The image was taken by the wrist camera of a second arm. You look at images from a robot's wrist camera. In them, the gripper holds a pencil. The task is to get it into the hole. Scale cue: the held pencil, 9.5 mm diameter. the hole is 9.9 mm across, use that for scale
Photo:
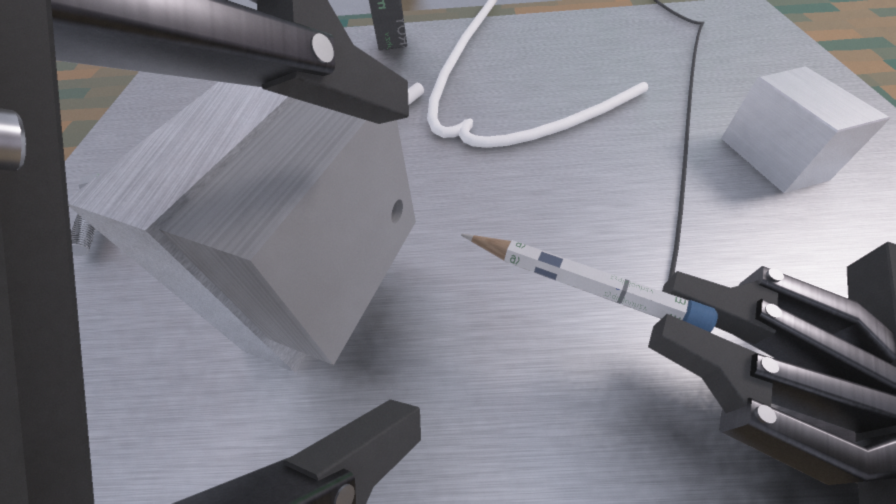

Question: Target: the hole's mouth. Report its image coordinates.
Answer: (397, 211)
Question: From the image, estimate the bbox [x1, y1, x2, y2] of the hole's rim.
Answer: [391, 199, 402, 223]
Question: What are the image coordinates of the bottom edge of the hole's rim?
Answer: (394, 223)
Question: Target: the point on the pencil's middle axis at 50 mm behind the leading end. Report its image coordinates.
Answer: (590, 280)
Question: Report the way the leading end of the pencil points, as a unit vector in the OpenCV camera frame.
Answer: [-0.89, -0.33, 0.31]
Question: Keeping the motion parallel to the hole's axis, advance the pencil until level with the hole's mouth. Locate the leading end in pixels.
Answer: (399, 217)
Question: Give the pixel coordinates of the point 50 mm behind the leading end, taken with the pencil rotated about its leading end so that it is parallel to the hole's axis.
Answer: (593, 270)
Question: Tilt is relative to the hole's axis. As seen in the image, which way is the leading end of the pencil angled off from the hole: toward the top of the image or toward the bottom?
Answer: top
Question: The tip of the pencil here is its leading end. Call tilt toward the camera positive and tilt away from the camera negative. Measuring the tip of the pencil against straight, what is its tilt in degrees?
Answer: -3°
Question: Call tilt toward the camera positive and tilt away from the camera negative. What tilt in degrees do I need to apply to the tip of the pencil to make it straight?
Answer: +3°
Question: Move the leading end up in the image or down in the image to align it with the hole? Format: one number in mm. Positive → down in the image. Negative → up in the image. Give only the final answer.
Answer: -2.2
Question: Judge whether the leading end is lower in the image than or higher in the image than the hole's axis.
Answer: lower
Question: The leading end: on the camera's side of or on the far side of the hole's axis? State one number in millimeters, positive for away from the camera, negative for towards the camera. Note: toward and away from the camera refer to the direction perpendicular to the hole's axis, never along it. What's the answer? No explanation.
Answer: 3.2
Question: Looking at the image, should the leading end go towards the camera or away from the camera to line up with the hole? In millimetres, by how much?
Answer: towards, 3.2 mm
